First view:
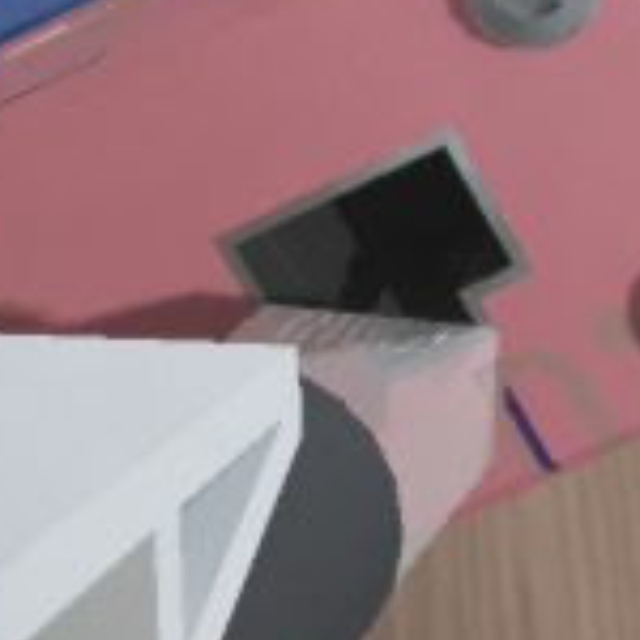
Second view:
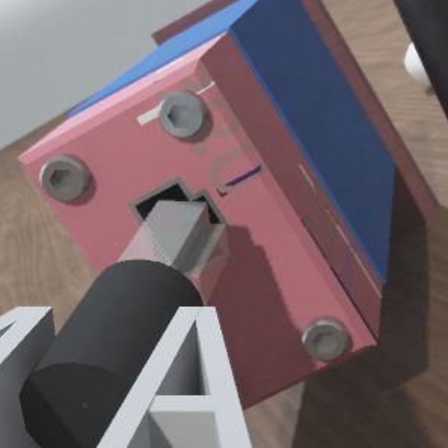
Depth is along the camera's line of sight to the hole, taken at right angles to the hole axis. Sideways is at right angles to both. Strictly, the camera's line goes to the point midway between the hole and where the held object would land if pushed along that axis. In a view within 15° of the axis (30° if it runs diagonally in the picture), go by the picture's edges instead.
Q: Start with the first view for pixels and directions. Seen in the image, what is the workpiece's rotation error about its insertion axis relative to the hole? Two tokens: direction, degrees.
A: clockwise 29
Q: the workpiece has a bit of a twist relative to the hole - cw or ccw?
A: cw
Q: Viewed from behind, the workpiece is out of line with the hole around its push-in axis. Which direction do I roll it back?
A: Counterclockwise
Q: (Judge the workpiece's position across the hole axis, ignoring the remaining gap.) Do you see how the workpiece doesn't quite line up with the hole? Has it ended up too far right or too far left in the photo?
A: It's ended up too far right.
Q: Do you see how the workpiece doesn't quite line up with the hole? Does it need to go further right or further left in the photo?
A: It needs to go further left.
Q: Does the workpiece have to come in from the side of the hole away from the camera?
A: Yes
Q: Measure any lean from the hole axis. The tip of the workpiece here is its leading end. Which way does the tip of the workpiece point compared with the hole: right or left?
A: Right
